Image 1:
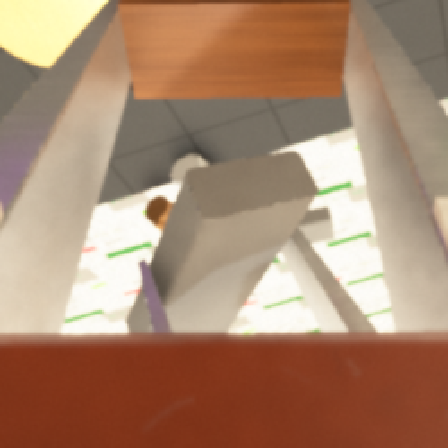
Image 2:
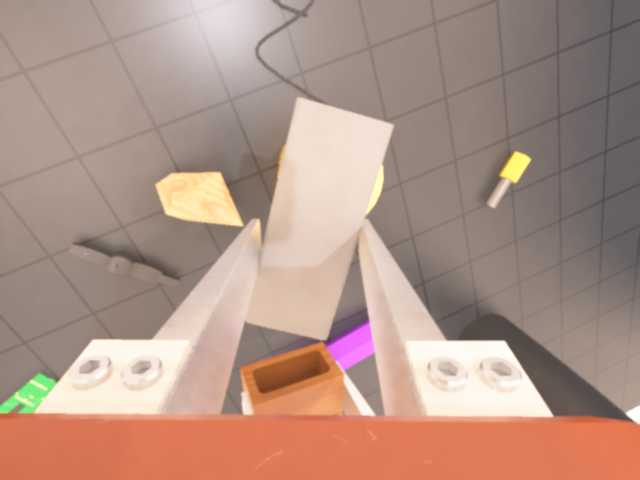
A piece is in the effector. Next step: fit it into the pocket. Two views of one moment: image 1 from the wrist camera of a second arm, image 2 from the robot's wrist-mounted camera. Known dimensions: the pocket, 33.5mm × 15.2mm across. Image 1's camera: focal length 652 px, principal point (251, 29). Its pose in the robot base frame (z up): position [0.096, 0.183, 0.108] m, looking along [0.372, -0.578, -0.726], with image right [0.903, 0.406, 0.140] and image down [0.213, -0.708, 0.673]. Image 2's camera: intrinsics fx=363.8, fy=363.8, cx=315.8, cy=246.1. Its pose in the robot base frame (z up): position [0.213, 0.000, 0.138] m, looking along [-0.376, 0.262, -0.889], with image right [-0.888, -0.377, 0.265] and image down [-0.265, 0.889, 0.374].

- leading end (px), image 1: (254, 182)
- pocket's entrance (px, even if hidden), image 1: (238, 59)
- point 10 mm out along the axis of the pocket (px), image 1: (240, 93)
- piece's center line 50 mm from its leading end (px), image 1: (202, 279)
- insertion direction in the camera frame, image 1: [-0.01, -0.78, -0.63]
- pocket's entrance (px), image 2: (291, 370)
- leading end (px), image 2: (287, 322)
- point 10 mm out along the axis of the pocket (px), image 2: (290, 353)
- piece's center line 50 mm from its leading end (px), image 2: (320, 200)
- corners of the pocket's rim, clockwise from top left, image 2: (250, 370), (318, 349), (332, 370), (260, 395)
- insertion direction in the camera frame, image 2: [0.01, 0.89, 0.46]
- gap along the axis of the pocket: 33.1 mm
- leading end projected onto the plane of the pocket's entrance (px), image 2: (290, 383)
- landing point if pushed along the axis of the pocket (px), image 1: (252, 80)

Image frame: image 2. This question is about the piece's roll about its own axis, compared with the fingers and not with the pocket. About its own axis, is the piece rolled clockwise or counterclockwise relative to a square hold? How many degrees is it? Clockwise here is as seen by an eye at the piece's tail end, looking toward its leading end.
counterclockwise, 1°

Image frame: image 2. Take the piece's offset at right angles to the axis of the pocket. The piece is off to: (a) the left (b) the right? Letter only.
a

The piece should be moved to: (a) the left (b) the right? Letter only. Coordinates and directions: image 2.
b

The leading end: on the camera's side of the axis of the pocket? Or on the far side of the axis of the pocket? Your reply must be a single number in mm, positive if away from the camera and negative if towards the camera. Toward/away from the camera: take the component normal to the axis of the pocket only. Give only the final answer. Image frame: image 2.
-7.2

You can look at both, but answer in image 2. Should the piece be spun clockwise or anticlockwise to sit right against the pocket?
anticlockwise

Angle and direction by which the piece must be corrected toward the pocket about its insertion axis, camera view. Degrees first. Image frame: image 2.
24° counterclockwise

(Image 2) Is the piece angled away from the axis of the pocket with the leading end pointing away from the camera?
no

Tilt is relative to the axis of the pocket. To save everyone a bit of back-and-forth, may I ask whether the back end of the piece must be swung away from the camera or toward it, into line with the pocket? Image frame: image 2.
Toward
